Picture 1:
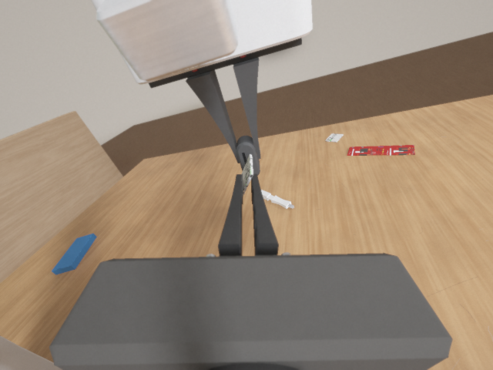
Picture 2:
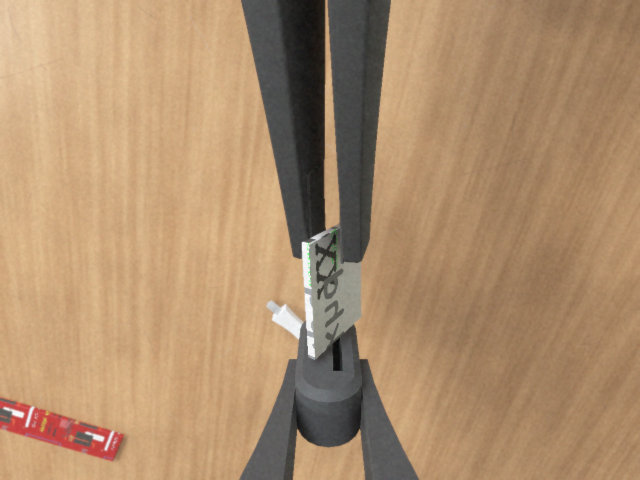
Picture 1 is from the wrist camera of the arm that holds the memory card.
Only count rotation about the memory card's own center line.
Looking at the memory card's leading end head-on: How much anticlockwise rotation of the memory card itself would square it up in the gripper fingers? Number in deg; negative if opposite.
-21
